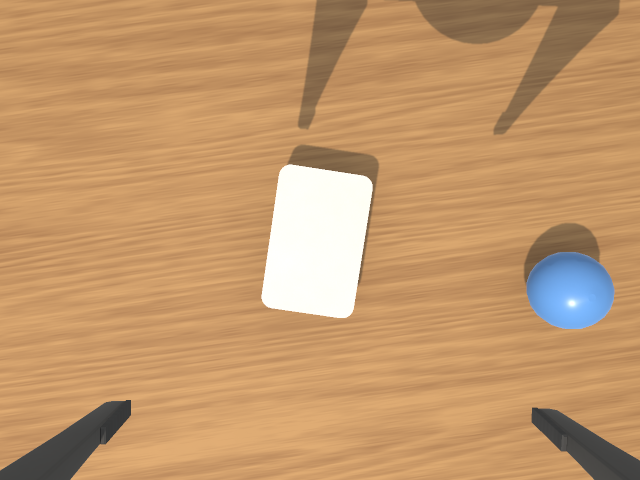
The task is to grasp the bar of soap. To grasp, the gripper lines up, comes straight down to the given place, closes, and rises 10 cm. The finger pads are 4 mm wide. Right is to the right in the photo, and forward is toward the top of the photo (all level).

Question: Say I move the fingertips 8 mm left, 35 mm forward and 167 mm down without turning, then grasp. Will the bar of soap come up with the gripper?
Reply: Yes.

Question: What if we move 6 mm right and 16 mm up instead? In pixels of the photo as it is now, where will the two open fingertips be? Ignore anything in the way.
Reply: [128, 437] and [587, 444]

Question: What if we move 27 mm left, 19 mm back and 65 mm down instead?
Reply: [128, 383] and [388, 388]

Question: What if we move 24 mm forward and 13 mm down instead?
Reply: [147, 305] and [512, 313]

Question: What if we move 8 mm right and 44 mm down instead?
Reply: [202, 353] and [496, 359]
